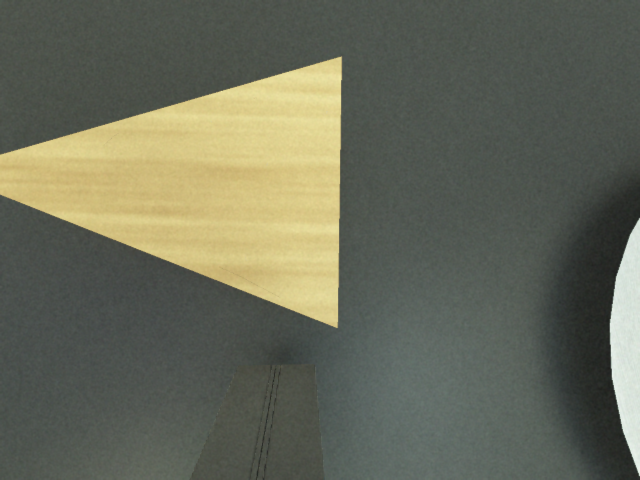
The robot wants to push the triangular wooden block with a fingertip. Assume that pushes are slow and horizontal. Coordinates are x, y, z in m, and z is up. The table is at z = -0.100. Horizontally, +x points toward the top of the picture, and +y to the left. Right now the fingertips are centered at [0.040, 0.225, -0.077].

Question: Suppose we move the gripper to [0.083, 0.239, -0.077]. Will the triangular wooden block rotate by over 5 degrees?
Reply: Yes.
